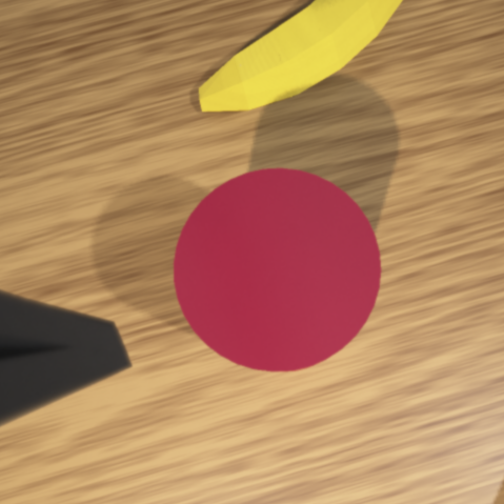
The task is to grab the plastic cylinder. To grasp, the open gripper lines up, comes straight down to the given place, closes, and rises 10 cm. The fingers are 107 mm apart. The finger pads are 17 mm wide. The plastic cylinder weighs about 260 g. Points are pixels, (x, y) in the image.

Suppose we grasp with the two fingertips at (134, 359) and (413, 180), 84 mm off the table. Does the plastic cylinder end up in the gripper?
Yes
